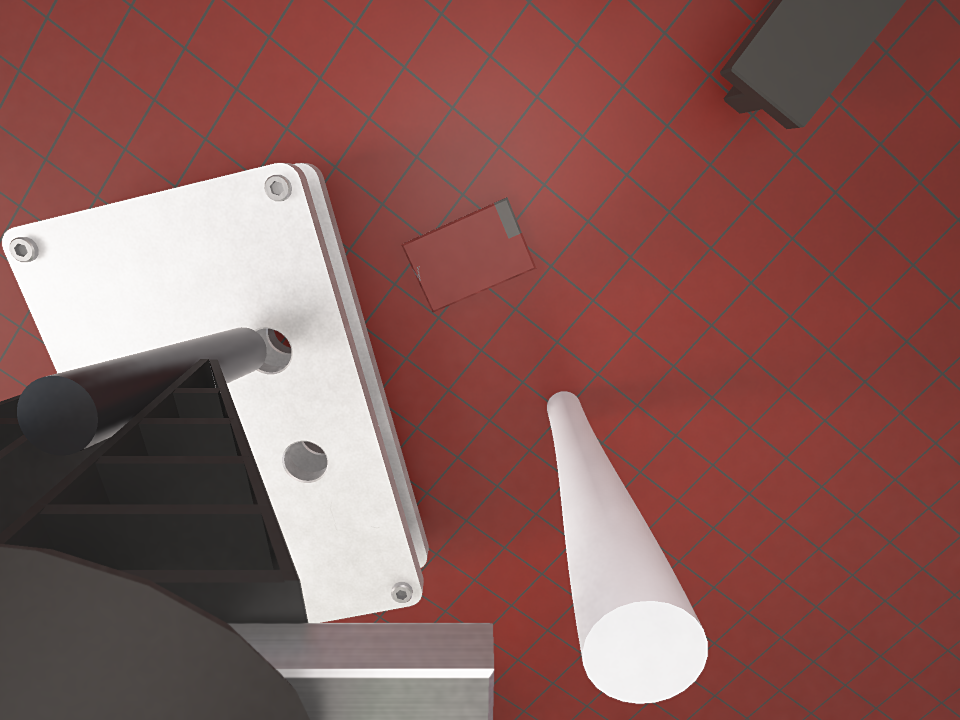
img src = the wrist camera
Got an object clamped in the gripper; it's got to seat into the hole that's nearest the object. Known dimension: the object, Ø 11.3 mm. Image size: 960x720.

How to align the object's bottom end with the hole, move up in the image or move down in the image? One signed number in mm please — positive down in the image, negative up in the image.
2.5
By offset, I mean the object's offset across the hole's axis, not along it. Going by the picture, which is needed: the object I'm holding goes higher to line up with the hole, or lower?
lower
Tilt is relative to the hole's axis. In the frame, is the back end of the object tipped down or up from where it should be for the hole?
up
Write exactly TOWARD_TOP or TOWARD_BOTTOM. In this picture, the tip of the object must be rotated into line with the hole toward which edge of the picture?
TOWARD_TOP
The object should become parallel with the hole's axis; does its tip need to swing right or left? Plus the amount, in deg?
0°
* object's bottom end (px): x=243, y=350
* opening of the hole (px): x=268, y=351
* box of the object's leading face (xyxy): [220, 327, 266, 373]
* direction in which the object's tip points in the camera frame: [0.02, -0.15, 0.99]
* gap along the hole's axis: 8.1 mm
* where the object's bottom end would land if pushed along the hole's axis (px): x=255, y=341
